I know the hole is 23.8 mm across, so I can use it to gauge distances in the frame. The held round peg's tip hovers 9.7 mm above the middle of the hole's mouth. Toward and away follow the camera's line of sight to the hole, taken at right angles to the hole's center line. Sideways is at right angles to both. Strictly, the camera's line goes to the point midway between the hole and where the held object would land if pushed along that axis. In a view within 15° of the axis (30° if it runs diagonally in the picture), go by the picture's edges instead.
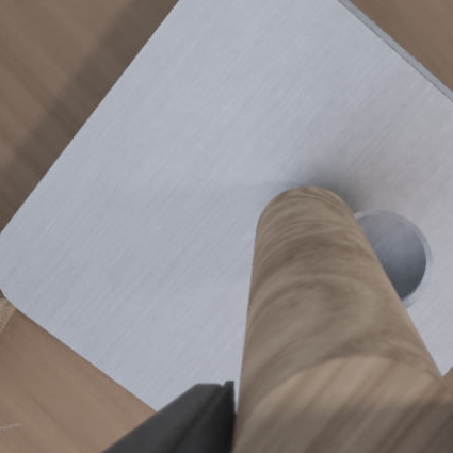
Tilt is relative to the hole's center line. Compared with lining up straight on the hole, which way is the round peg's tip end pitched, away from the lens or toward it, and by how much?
Away from the lens, 9°
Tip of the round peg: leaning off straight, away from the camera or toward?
Away
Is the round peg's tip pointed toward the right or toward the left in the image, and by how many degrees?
Toward the left, 10°
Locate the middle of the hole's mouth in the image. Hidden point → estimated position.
(377,264)
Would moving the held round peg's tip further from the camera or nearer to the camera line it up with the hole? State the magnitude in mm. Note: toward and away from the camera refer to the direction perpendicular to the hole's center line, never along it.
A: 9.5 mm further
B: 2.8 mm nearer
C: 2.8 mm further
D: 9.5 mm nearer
C
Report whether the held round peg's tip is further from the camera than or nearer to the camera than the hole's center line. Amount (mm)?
Nearer, 2.8 mm
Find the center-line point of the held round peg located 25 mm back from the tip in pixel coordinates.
(312,262)
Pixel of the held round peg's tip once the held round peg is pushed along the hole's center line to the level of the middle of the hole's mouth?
(314,224)
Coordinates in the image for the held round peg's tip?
(307,235)
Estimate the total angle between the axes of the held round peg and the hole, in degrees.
13°
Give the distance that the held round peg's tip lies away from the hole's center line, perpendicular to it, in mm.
17.7 mm
